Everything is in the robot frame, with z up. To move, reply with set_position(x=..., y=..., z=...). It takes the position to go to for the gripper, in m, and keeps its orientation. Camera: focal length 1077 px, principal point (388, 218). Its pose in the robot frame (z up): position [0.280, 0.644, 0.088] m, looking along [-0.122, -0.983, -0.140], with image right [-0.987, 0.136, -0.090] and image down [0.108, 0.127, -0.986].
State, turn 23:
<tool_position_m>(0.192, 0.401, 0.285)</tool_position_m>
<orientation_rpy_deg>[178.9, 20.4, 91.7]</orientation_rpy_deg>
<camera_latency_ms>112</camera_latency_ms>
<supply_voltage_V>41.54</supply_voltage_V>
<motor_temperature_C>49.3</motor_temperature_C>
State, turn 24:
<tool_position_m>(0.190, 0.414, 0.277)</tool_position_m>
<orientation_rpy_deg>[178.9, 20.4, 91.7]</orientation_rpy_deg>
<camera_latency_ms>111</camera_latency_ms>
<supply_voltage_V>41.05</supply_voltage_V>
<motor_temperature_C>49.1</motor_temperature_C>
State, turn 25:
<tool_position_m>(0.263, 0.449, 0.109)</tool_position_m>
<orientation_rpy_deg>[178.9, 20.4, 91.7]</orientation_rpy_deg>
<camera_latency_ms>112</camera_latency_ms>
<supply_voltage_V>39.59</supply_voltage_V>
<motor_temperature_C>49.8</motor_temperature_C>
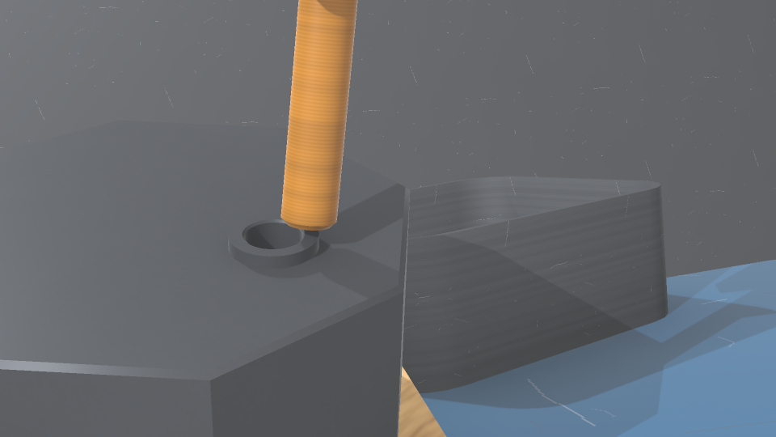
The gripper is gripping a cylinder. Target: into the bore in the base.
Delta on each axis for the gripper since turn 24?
(0.073, 0.035, -0.168)

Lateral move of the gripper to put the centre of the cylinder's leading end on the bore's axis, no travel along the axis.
set_position(x=0.269, y=0.448, z=0.110)

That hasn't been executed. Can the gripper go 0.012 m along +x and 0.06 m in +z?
set_position(x=0.275, y=0.449, z=0.169)
